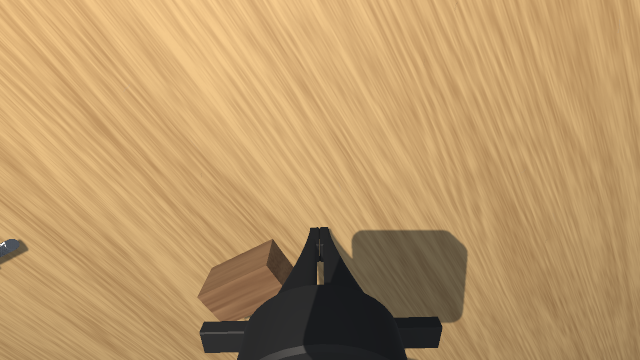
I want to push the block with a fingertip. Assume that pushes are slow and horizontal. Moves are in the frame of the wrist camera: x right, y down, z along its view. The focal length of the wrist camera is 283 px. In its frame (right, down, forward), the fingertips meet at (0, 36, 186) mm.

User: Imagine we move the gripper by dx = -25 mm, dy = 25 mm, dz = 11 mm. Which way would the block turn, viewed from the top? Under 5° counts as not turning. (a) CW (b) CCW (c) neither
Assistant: a
